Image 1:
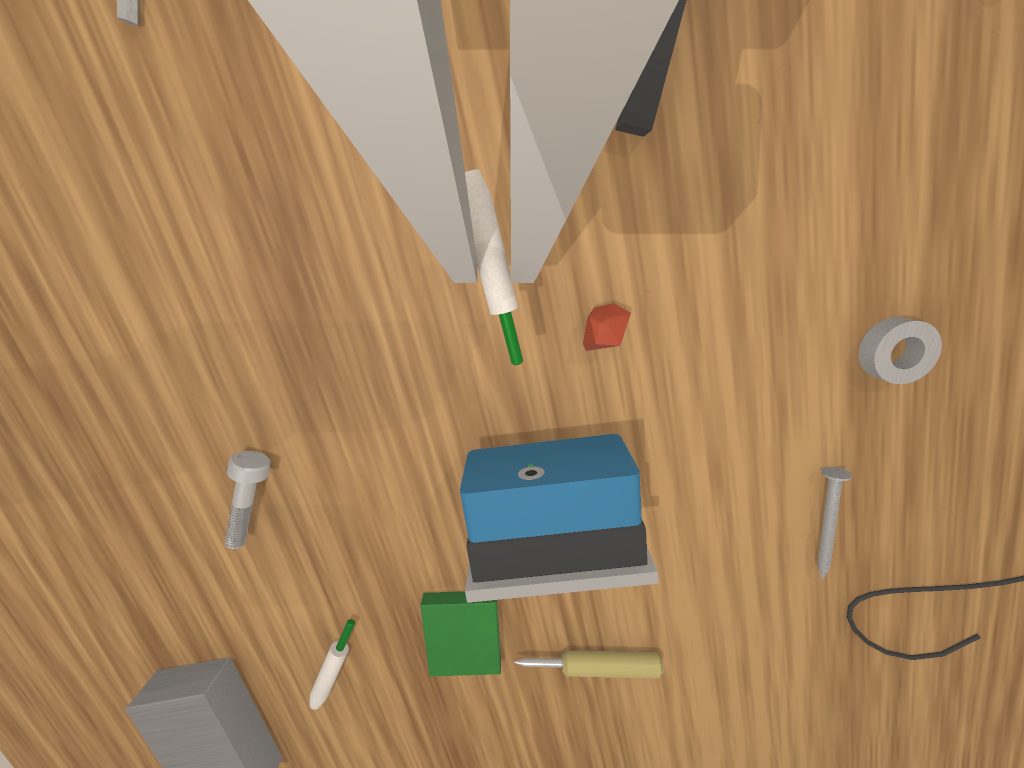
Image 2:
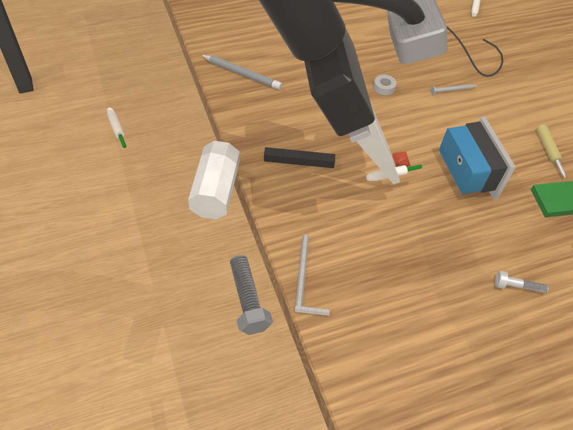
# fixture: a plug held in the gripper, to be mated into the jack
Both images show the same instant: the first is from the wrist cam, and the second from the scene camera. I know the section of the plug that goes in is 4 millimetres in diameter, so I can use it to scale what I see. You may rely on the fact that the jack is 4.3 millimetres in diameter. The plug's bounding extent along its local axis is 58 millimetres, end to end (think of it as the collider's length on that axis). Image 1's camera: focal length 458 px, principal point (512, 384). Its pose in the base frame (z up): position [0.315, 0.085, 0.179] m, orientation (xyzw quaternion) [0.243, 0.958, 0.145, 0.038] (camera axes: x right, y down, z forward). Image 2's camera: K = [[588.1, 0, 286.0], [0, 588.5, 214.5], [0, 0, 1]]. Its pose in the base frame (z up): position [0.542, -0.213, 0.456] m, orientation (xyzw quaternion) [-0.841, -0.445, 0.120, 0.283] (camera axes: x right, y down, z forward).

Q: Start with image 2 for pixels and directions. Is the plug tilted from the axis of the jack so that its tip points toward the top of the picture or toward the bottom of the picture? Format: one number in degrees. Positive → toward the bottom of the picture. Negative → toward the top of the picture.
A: -2
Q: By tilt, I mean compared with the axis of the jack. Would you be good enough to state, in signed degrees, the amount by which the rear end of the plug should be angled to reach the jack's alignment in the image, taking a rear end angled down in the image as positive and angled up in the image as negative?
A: -2°
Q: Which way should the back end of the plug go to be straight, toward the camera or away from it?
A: Away from the camera, by 8°.
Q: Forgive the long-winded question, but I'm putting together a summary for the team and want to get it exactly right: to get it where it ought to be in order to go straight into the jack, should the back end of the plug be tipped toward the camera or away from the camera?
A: Away
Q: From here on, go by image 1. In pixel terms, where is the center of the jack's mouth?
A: (531, 473)
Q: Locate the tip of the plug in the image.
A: (517, 363)
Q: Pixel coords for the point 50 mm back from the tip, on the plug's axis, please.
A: (476, 201)
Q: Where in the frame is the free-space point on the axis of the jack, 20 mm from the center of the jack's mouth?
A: (524, 419)
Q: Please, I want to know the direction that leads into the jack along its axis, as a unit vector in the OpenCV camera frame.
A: [0.12, 0.95, 0.29]
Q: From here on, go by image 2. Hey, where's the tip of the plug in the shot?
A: (421, 166)
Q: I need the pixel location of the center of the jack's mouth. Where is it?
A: (459, 160)
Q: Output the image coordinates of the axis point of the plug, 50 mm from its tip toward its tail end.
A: (375, 176)
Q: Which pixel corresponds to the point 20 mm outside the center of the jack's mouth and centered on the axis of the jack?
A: (440, 163)
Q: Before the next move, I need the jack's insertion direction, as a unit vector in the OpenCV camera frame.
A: [0.97, -0.17, 0.18]
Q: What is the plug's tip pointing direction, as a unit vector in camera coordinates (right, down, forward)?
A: [0.93, -0.21, 0.31]
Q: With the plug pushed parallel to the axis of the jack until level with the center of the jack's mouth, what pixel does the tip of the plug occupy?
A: (459, 160)
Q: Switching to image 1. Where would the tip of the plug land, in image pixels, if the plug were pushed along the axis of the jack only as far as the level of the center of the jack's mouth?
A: (531, 472)
